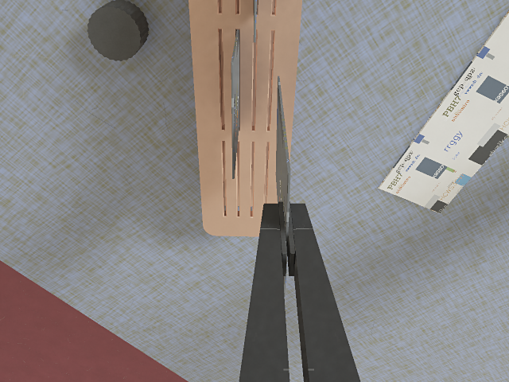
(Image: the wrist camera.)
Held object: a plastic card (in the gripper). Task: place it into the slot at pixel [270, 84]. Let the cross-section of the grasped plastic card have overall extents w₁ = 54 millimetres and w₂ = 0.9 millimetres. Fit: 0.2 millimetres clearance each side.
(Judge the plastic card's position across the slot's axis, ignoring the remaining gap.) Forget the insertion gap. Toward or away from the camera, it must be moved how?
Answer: Toward the camera

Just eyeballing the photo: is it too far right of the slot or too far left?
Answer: It's too far right.

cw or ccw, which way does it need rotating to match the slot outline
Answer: cw

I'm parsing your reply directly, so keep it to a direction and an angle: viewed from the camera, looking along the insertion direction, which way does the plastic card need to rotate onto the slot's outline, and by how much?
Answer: clockwise 2°
